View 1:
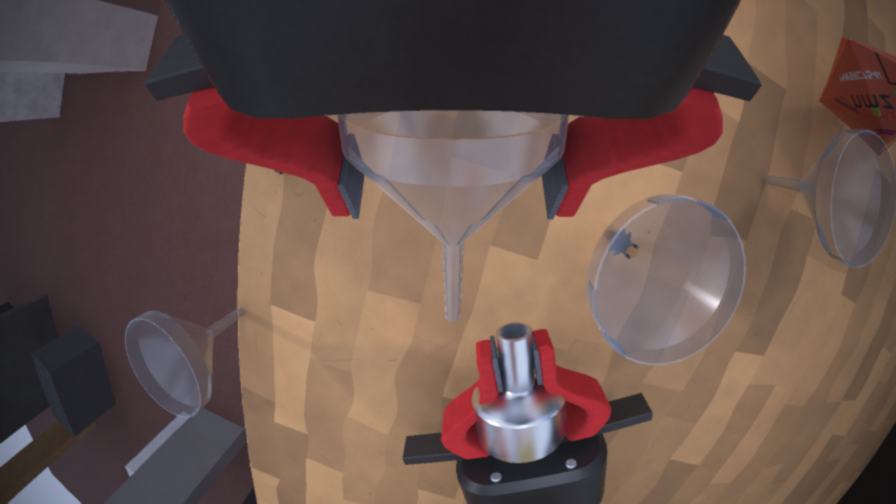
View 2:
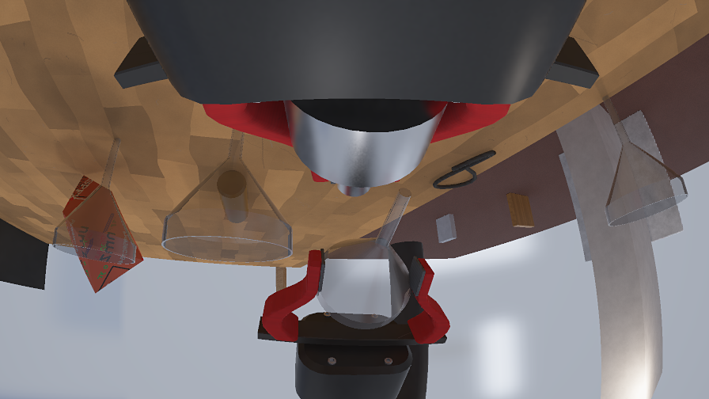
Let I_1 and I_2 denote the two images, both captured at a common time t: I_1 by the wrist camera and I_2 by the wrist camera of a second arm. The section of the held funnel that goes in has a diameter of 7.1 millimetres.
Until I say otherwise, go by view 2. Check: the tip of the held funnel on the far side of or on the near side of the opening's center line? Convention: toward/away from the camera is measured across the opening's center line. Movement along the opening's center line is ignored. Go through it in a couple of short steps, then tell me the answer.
View 2: tip at (405, 192), opening at (353, 180)
View 1: tip at (452, 316), opening at (513, 331)
Let g be the gap along the axis, d the offset away from view 2's camera, and s the offset to the right in view 2
s ≈ 21.2 mm
In view 2 it looks 2.3 mm out along the axis: 0.49 g - 0.86 d + 0.16 s = 2.3
In view 1 it looks 7.6 mm out along the axis: 0.84 g + 0.5 d - 0.18 s = 7.6
Solving: g = 9.6 mm, d = 6.7 mm
Final answer: far side
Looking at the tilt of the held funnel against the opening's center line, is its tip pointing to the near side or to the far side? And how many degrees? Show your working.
Tip at (405, 192)
50 mm back along its center line: (374, 258)
If it were straight, that would be at (386, 232)
The difference has a component of 30.3 px to the near side
At about 1.7 px/mm, that's 30.3 / 1.7 = 17.8 mm
Its back end leans asin(17.8 / 50) = 21° that way, so its tip points to the far side
Final answer: far side, 21°
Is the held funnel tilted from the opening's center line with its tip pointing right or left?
right
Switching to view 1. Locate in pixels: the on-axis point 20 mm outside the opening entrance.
(509, 284)
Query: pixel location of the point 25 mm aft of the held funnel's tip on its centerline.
(453, 266)
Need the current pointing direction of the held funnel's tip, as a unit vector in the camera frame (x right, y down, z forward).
[0.00, 0.77, 0.63]
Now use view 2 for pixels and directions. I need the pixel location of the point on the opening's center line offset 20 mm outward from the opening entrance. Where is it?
(351, 202)
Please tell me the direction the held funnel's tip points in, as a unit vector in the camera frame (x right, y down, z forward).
[0.21, -0.69, -0.69]
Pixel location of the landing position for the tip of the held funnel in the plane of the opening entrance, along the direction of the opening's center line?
(410, 181)
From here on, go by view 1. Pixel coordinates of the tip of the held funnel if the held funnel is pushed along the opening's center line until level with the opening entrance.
(456, 337)
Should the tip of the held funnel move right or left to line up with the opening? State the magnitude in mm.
right, 22.2 mm
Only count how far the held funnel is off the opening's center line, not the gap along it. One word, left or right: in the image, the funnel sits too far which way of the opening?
left
